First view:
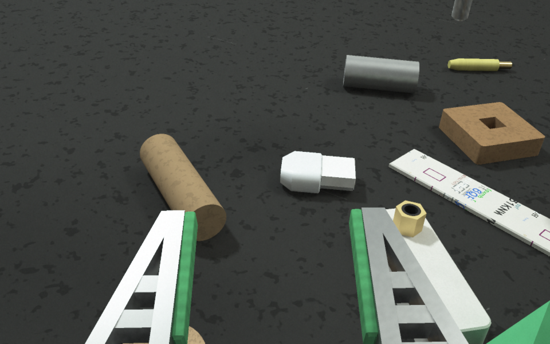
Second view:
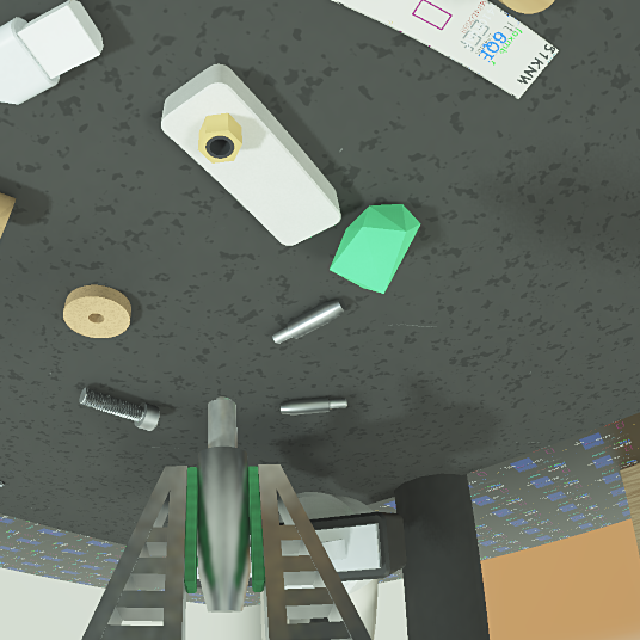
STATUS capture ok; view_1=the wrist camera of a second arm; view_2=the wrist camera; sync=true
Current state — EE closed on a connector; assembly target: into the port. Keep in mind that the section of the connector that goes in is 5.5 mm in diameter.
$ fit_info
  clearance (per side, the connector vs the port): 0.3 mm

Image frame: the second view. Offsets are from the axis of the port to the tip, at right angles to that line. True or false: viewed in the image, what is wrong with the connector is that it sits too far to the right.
True
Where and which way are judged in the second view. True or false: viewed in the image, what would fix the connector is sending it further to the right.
False
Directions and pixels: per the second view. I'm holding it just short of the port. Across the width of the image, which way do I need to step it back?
To the left.
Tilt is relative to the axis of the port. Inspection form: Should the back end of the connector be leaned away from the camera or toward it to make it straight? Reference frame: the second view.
The back end should be leaned 4° toward the camera.
